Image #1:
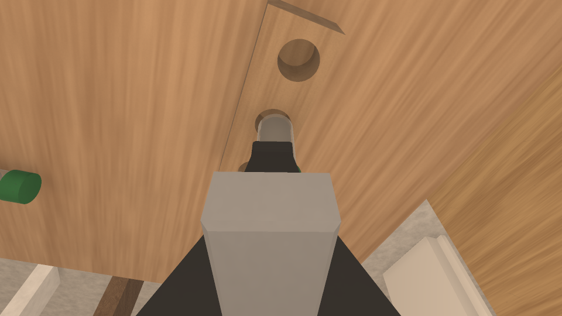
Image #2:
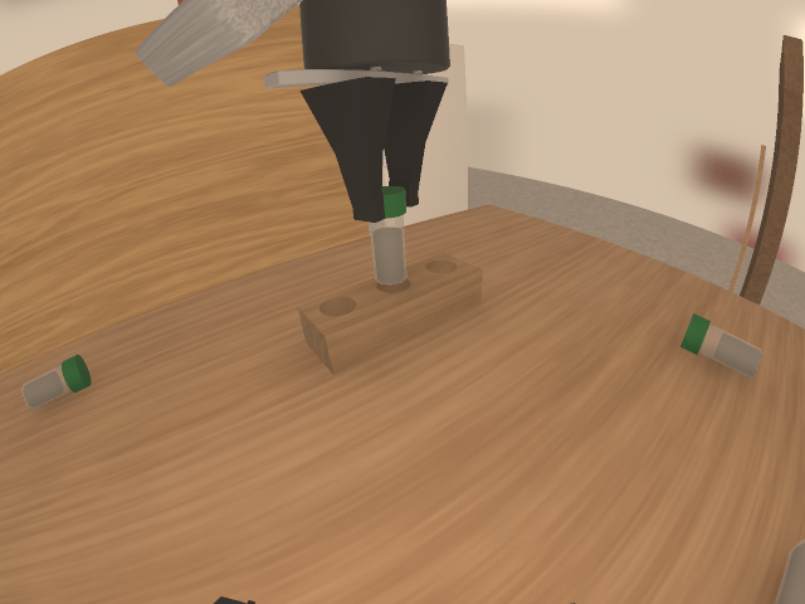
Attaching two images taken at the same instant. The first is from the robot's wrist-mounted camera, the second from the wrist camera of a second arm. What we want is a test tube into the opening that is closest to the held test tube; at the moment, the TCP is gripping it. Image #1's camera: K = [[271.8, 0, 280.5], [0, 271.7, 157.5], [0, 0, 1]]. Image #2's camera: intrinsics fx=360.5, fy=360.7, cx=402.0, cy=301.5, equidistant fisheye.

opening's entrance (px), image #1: (273, 125)
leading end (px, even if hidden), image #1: (275, 128)
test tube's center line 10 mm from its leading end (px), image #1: (275, 138)
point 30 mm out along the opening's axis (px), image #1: (272, 157)
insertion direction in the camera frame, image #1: [-0.02, -0.61, 0.79]
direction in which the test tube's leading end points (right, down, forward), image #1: [-0.02, -0.61, 0.79]
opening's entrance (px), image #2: (393, 284)
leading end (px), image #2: (391, 278)
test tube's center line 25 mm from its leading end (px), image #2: (387, 239)
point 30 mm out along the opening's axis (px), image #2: (390, 237)
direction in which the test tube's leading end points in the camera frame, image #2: [0.06, 0.86, 0.50]
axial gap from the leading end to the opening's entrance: 3.7 mm
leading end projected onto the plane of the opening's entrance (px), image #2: (391, 284)
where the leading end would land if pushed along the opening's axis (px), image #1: (275, 124)

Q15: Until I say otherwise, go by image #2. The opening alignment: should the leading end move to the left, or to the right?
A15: right

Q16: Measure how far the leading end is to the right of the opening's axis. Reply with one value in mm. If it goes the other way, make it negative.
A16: -1.3

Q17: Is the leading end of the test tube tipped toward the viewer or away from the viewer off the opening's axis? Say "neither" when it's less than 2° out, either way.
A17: neither

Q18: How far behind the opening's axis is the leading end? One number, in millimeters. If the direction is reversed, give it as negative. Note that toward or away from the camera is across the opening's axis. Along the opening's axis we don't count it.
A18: 0.6
